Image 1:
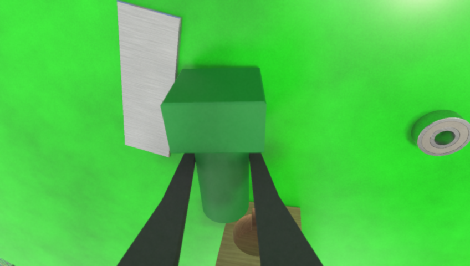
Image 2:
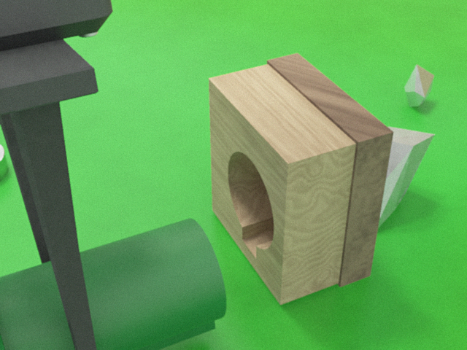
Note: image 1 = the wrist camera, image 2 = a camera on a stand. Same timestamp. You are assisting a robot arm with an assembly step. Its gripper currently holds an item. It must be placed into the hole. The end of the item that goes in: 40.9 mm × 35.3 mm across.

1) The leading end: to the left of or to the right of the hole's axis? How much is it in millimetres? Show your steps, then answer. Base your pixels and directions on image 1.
Leading end at (225, 203), hole at (256, 233)
Gap along the axis ≈ 29.3 mm
Pushed straight in, it lands at (227, 227)
Its miss has a component of 28.7 px to the left
Scale that way ≈ 1.23 px/mm
Offset = 28.7 / 1.23 = 23.3 mm
Answer: 23.3 mm left
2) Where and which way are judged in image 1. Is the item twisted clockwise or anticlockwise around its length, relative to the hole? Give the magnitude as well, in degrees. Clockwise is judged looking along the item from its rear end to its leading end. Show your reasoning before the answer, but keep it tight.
Across its leading end, its midline runs from (202, 203) to (248, 203)
Matched to the hole, that would run from (203, 200) to (248, 206)
So it's rolled about 9° anticlockwise
Answer: 9° anticlockwise
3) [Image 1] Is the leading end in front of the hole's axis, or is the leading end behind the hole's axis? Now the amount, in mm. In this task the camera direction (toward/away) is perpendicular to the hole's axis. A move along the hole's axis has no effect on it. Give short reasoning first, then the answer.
Image 1: leading end at (225, 203), hole at (256, 233)
Image 2: leading end at (204, 268), hole at (249, 200)
Let g be the gap along the axis, d the offset away from image 1's camera, and s the offset to the right in image 1
s ≈ -23.3 mm
In image 1 it looks 19.4 mm out along the axis: 0.57 g + 0.82 d + 0.08 s = 19.4
In image 2 it looks 21.4 mm out along the axis: 0.93 g + 0.19 d + 0.3 s = 21.4
Solving: g = 29.4 mm, d = 5.5 mm
Answer: 5.5 mm behind
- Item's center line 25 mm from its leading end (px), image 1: (224, 179)
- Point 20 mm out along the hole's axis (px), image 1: (256, 217)
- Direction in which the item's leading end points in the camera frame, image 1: [0.03, 0.83, 0.55]
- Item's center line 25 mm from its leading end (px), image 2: (134, 291)
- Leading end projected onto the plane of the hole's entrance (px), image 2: (280, 242)
